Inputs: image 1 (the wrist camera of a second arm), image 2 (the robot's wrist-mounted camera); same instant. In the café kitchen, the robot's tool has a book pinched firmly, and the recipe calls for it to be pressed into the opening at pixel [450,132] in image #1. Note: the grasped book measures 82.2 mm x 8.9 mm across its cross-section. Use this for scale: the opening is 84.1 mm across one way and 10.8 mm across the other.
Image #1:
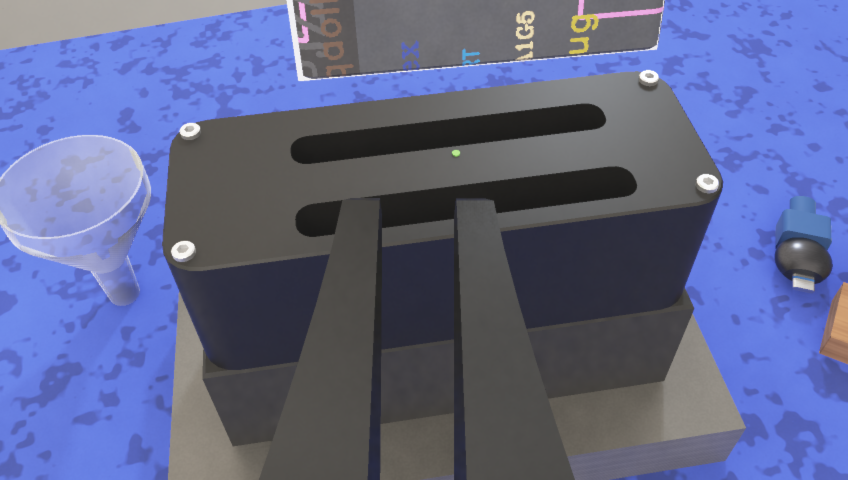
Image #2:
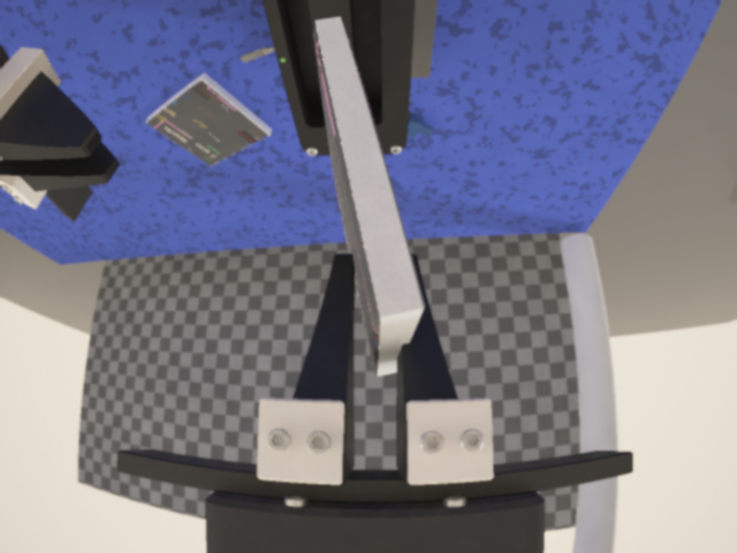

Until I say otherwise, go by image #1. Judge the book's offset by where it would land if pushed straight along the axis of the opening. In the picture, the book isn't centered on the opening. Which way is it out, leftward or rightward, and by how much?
Rightward, 6.8 mm
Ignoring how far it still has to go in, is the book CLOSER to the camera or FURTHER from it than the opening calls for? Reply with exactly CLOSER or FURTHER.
CLOSER
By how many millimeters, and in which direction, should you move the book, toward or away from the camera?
8.7 mm away from the camera
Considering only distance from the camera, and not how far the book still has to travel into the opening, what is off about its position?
It is too close to the camera
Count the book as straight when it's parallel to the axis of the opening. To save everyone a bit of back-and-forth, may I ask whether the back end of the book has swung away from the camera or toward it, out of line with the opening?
Away
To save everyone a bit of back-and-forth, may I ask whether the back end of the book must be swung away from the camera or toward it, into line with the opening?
Toward
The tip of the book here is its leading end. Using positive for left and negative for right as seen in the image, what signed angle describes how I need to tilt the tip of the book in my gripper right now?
1.7°
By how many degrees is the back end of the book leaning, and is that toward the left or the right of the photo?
1.7°, toward the left.
